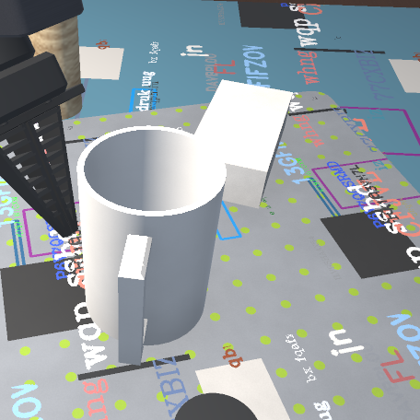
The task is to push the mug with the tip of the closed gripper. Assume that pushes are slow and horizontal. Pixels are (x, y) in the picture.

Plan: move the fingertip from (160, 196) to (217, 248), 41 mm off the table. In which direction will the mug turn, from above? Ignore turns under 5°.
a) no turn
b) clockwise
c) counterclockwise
b
